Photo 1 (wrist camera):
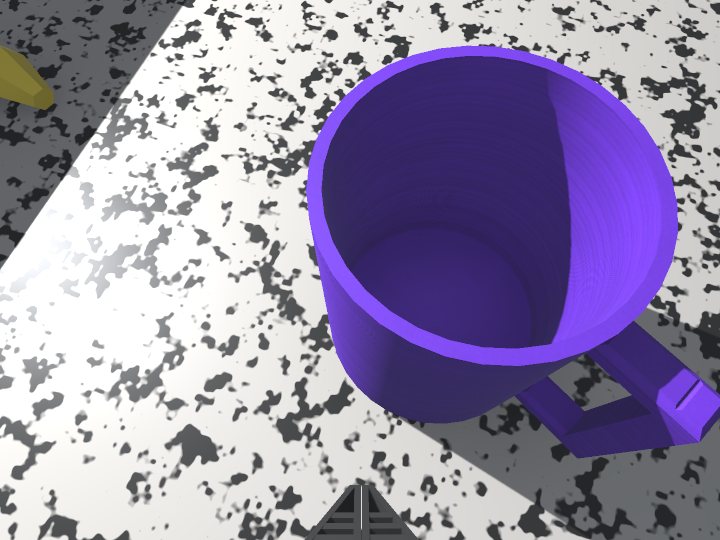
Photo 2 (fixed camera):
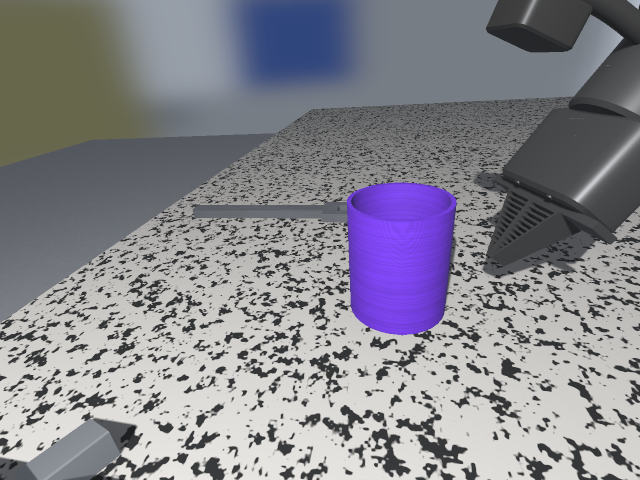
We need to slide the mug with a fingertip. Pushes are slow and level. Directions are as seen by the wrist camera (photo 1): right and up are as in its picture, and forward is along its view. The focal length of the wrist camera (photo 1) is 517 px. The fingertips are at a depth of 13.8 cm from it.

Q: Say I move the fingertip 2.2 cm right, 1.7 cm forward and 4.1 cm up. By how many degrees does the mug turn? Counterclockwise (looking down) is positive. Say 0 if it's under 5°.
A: 0

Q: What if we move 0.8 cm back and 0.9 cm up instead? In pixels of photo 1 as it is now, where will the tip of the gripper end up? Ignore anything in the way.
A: (361, 489)

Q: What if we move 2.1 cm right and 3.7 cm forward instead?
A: (421, 460)
